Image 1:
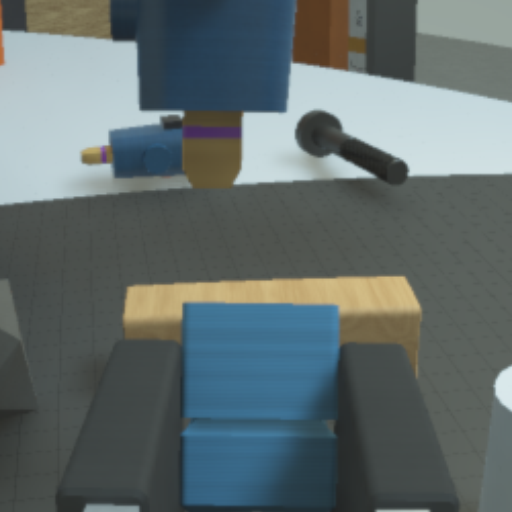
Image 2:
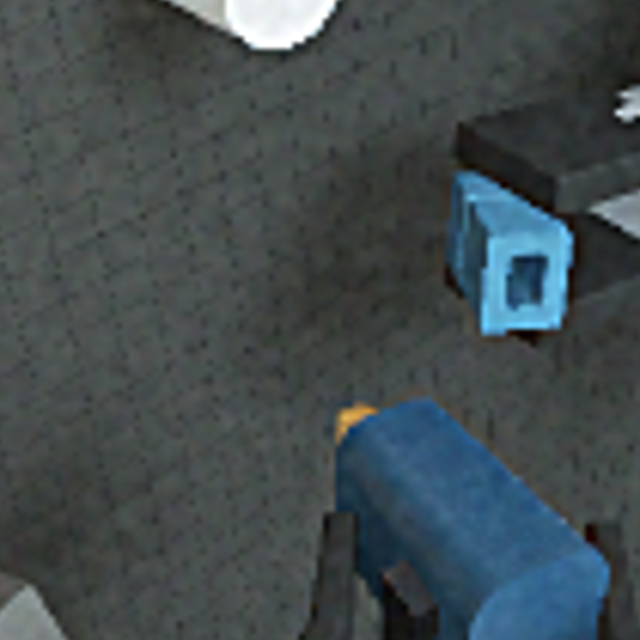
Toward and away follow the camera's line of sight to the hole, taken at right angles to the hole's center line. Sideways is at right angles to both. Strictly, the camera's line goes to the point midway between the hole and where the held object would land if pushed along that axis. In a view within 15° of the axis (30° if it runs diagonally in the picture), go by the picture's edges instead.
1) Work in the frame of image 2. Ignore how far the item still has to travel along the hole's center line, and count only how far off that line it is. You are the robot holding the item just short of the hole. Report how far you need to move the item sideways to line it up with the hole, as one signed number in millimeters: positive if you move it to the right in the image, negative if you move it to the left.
+32.5 mm
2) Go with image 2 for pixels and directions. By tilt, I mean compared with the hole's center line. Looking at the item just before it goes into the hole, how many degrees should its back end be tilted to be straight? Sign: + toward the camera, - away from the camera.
+7°
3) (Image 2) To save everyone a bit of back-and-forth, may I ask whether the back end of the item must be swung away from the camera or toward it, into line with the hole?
Toward
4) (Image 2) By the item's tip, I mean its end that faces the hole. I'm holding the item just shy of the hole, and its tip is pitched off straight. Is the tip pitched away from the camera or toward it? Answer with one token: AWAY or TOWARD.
TOWARD
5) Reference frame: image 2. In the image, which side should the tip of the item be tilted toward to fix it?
Right
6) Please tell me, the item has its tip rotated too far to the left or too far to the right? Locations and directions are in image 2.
Too far to the left.
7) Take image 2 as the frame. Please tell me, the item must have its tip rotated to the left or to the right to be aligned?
To the right.
